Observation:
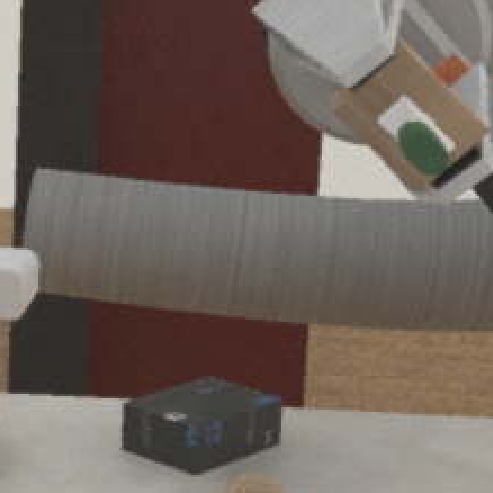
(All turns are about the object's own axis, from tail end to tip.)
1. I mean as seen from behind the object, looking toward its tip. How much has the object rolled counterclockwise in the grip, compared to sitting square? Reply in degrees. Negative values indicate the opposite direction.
-5
